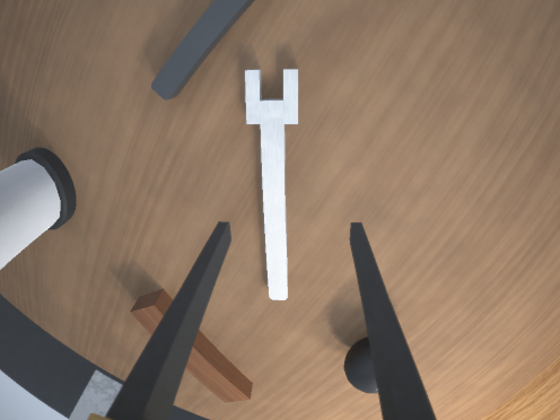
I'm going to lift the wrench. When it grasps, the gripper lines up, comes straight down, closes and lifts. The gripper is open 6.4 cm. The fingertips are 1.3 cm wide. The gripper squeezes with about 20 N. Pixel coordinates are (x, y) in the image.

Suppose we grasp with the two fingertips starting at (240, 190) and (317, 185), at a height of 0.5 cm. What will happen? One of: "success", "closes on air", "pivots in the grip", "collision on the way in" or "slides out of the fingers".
success
